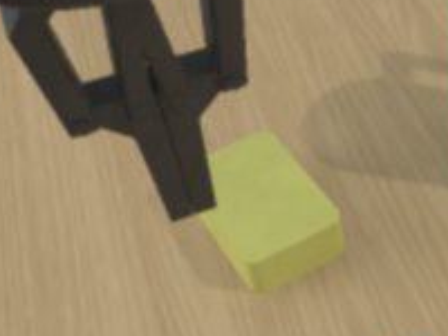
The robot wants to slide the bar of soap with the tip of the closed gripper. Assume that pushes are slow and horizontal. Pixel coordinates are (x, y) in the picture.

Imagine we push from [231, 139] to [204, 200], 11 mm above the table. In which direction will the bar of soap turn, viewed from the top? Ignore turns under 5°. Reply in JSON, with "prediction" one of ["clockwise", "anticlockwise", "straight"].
{"prediction": "anticlockwise"}
